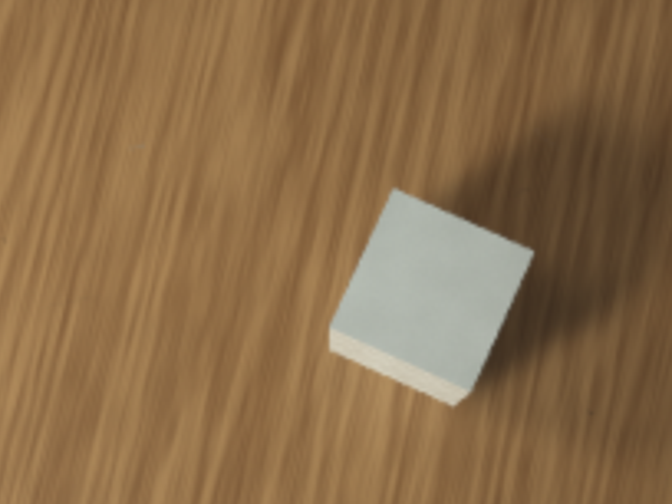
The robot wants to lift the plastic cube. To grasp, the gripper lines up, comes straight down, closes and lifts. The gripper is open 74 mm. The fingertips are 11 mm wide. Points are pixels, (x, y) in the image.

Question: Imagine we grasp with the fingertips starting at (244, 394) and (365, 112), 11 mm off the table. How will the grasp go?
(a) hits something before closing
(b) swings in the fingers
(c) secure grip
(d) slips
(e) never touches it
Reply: e
